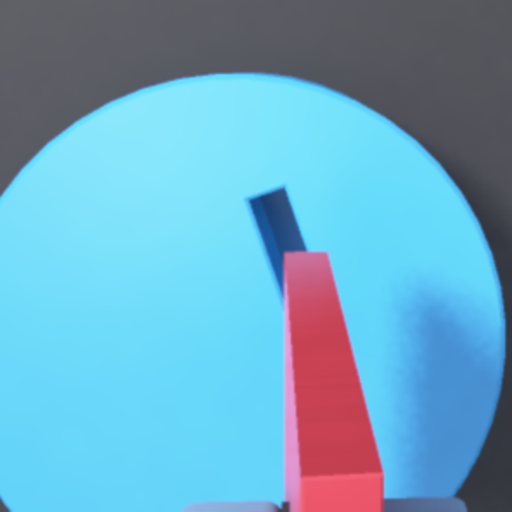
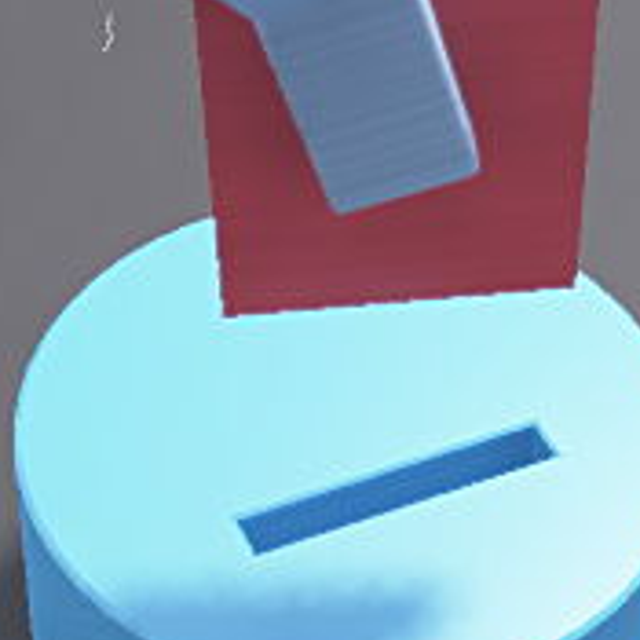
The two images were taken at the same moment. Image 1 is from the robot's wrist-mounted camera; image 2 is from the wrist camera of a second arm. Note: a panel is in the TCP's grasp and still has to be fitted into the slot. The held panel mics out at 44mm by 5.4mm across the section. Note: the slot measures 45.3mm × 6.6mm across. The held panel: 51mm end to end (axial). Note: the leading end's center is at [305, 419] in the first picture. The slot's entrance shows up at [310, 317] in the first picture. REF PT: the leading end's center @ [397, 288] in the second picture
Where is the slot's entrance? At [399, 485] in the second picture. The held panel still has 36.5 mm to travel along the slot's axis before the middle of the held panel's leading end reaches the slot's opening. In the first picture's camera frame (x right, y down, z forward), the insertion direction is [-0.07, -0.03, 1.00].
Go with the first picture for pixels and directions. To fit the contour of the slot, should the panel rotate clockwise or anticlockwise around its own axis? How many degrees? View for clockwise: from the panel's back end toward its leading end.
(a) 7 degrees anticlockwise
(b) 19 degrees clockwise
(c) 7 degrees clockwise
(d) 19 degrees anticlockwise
d
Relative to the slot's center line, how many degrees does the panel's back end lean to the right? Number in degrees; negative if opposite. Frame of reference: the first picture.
3
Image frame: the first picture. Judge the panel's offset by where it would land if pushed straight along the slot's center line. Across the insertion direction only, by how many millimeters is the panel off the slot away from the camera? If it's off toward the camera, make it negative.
+2.2 mm
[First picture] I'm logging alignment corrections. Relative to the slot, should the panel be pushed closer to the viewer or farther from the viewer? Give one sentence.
It should be pushed closer to the viewer.
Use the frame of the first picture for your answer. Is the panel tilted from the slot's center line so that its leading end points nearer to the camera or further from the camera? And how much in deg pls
nearer, 4 degrees
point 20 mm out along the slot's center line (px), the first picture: [310, 357]
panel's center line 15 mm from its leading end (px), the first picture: [311, 485]
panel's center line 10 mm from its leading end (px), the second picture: [397, 232]
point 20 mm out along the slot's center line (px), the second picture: [407, 384]
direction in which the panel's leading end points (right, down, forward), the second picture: [0.02, 0.64, 0.77]
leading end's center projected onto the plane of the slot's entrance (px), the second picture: [382, 482]
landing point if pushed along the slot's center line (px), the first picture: [305, 330]
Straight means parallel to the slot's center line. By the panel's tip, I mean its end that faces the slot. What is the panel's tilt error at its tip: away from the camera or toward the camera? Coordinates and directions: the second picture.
The tip is off by 3° away from the camera.
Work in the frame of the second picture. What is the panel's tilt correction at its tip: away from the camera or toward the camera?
The tip needs 3° toward the camera.
